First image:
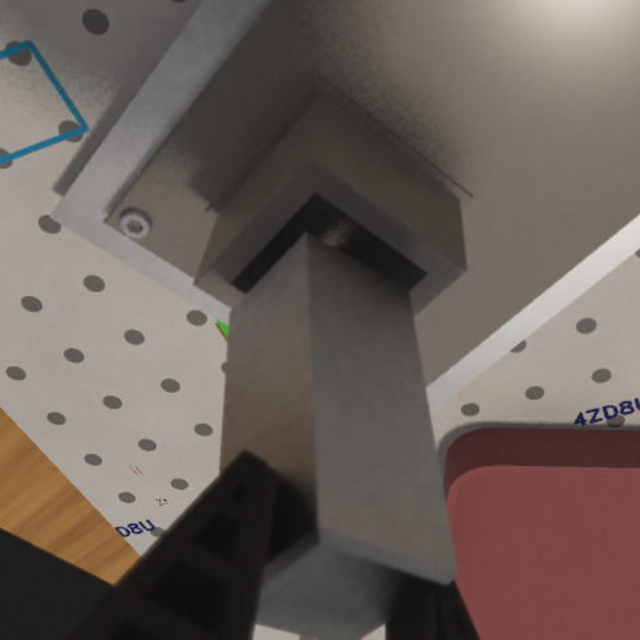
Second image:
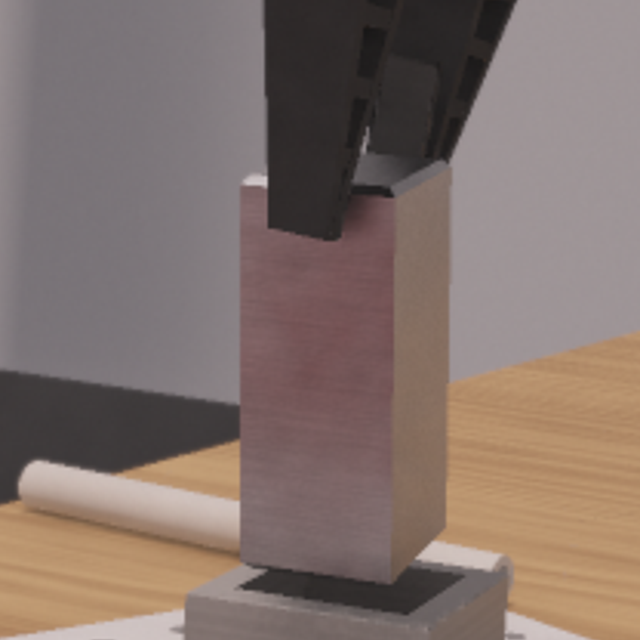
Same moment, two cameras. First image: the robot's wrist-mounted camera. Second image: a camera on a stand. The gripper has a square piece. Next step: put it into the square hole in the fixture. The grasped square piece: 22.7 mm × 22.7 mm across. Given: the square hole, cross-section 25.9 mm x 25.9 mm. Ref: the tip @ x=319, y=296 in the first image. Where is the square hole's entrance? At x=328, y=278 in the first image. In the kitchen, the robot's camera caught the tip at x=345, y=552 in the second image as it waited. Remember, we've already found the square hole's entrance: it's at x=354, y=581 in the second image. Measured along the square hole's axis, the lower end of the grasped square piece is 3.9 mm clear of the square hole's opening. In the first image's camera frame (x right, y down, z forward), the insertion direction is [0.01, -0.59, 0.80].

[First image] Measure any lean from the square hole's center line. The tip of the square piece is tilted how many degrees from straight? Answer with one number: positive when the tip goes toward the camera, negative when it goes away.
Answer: +4.9°

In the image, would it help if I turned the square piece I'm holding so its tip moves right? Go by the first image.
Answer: Yes

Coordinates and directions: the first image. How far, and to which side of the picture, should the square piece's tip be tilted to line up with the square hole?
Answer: 7.7° to the right

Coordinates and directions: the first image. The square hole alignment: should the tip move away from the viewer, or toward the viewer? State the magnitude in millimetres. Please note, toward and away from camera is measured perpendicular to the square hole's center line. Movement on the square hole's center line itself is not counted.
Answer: 1.3 mm toward

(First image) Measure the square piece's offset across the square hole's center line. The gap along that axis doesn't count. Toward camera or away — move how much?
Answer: 1.3 mm toward the camera.

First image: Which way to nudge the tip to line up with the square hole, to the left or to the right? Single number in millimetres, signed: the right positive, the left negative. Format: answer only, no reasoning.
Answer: 1.3
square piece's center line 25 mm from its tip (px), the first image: x=324, y=406
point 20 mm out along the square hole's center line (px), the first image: x=319, y=351
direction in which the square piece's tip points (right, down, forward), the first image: [-0.11, -0.67, 0.73]
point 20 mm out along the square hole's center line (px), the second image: x=363, y=442
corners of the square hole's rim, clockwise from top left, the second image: x=234, y=588, x=306, y=551, x=467, y=575, x=407, y=615
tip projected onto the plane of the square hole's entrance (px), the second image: x=343, y=579
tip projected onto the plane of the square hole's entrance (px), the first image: x=320, y=283

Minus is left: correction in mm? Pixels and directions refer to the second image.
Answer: 1.5 mm
